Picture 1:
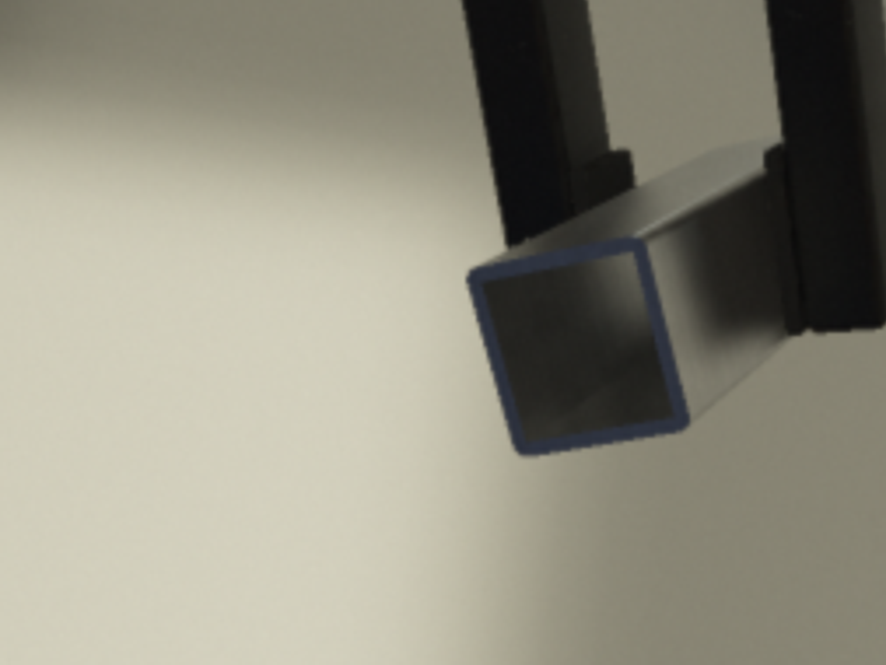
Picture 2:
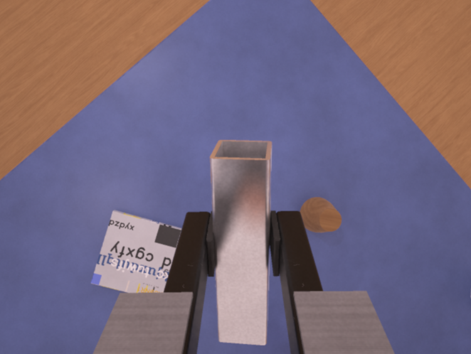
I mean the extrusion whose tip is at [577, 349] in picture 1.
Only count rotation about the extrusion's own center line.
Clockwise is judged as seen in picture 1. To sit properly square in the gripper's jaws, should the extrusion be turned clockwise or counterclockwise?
Clockwise
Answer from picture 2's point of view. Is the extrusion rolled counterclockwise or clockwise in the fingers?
Clockwise
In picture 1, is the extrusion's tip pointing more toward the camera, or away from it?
Toward
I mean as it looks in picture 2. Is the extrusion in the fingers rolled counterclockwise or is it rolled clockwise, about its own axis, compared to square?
Clockwise
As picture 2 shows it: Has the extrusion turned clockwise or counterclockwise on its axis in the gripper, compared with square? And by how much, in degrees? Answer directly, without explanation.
5.9 degrees clockwise
